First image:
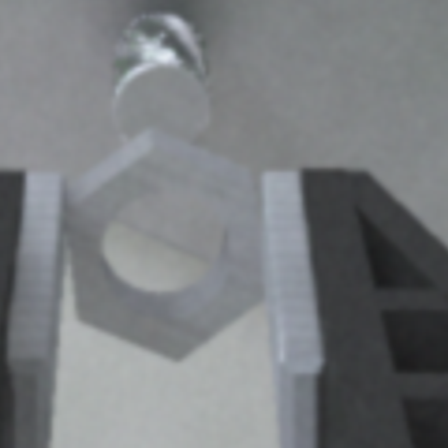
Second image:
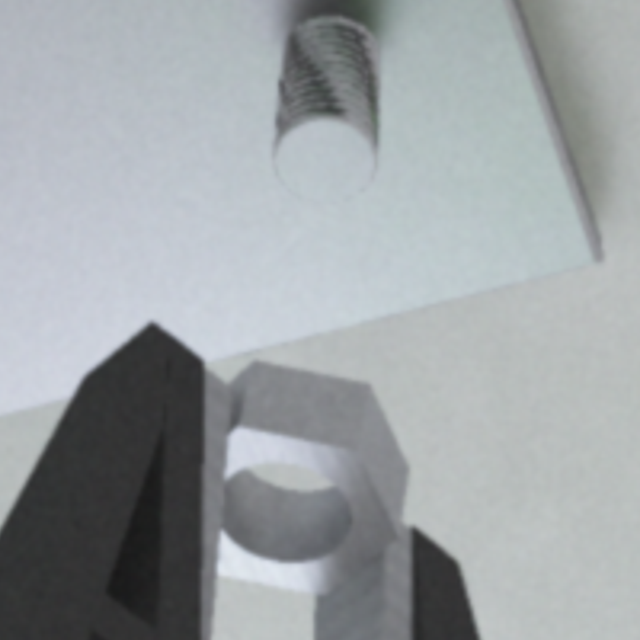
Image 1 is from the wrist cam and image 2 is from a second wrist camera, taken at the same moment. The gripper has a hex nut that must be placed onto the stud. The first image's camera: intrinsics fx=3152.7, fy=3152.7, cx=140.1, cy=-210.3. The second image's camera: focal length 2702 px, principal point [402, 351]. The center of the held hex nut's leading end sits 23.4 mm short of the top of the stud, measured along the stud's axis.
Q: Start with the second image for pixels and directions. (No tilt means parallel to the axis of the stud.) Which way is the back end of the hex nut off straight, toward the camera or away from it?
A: Away from the camera, by 3°.
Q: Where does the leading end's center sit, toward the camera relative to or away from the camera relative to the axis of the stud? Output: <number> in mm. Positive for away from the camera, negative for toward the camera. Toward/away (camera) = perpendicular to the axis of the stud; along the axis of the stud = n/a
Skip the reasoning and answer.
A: 0.6
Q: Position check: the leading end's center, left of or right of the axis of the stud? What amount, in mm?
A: Left, 0.5 mm
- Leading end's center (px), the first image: [161, 230]
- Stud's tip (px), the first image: [161, 110]
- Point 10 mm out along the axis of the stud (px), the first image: [161, 163]
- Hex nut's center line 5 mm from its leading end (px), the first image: [165, 255]
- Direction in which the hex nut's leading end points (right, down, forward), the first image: [-0.03, -0.10, 0.99]
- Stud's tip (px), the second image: [325, 162]
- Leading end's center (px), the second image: [297, 441]
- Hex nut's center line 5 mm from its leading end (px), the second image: [283, 512]
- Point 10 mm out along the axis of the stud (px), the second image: [318, 268]
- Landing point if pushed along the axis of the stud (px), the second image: [314, 170]
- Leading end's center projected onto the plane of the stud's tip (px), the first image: [160, 97]
